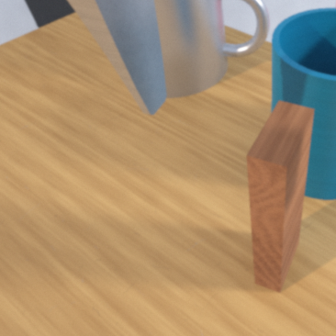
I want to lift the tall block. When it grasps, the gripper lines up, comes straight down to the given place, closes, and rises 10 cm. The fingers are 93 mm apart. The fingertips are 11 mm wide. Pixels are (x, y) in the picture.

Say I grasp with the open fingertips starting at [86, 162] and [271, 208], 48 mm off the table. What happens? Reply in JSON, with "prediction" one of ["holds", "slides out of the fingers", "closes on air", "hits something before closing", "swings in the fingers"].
{"prediction": "hits something before closing"}
